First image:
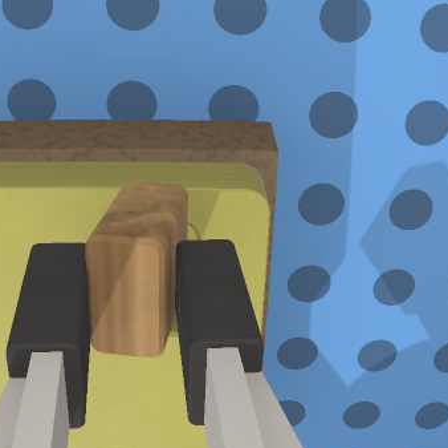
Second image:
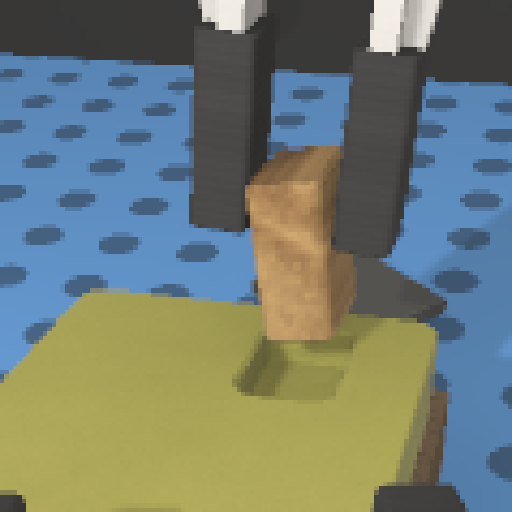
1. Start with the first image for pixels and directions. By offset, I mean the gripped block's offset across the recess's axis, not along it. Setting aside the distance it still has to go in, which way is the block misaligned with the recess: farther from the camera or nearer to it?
Nearer
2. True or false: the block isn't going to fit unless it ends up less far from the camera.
False
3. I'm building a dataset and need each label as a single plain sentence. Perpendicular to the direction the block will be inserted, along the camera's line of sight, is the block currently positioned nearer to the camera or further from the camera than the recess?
It is positioned nearer to the camera.
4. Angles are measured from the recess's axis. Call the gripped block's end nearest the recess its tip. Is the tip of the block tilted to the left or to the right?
The tip is tilted to the right.
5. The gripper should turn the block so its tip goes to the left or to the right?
So the tip goes to the left.
